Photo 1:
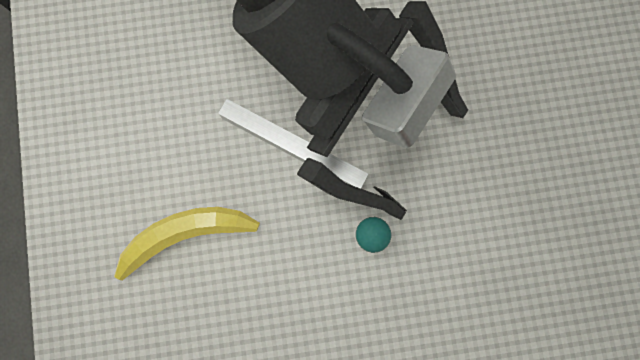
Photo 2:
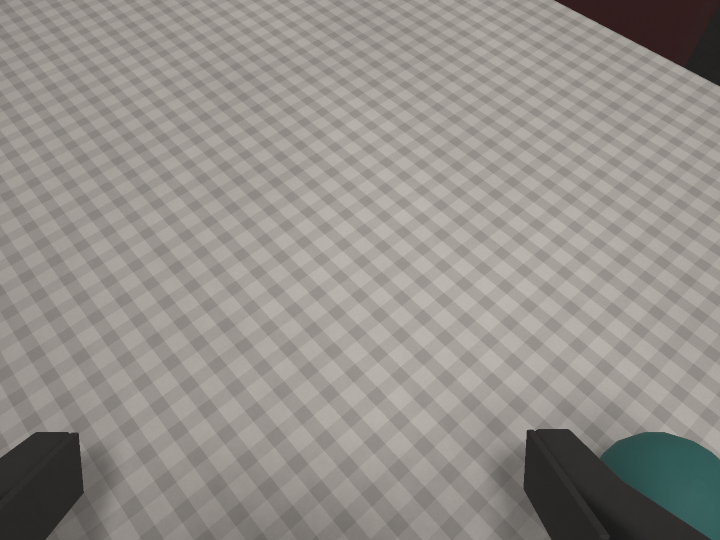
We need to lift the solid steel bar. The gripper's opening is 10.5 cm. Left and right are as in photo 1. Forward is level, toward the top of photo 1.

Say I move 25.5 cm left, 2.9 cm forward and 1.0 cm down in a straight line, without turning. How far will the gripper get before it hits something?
All the way
